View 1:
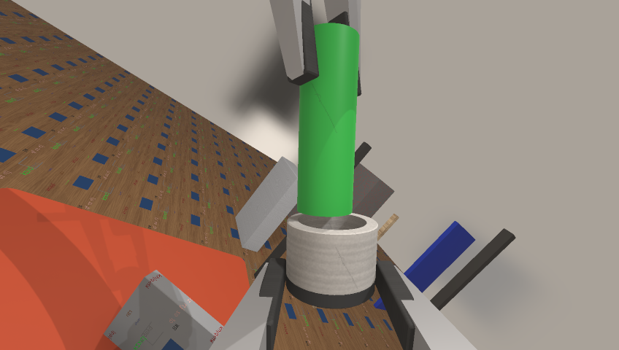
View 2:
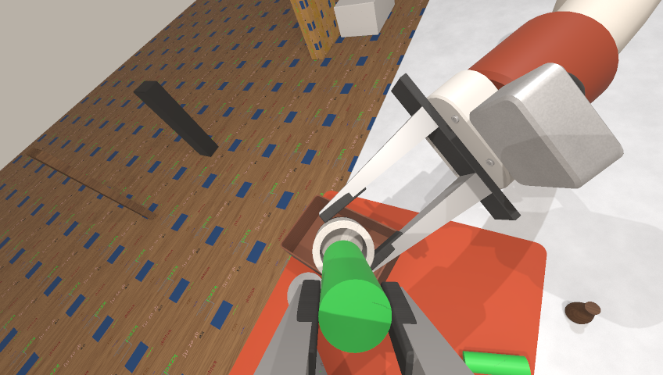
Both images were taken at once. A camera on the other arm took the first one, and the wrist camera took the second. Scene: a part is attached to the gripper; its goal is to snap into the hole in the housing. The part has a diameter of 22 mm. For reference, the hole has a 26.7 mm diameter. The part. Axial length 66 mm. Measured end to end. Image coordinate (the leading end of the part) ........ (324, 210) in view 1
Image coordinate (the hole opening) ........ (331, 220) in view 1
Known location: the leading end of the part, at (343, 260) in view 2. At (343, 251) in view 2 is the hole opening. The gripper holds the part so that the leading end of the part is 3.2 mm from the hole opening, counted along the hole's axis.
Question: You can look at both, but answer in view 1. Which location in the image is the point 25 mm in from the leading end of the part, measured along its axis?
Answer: (326, 147)

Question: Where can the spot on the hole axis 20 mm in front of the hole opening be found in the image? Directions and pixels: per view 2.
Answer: (345, 260)

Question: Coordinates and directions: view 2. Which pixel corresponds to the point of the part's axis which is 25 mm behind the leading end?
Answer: (346, 274)

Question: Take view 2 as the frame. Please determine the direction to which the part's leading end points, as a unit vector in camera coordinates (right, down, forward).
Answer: [-0.02, 0.00, 1.00]

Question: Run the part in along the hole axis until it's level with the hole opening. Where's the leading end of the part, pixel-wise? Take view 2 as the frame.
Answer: (342, 258)

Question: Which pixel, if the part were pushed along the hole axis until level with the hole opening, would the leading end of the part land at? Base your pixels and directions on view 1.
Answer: (324, 218)

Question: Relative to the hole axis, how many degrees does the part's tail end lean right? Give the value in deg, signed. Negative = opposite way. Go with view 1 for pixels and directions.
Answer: 0

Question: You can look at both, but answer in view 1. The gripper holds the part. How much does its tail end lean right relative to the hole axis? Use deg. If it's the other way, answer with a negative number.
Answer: 0

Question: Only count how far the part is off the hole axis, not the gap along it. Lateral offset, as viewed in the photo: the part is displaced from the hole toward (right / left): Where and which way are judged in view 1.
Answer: Left

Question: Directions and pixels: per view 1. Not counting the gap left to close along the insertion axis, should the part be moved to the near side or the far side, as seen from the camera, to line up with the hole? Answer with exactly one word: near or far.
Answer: near

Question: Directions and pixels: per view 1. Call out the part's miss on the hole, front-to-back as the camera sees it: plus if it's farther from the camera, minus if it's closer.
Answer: +3 mm
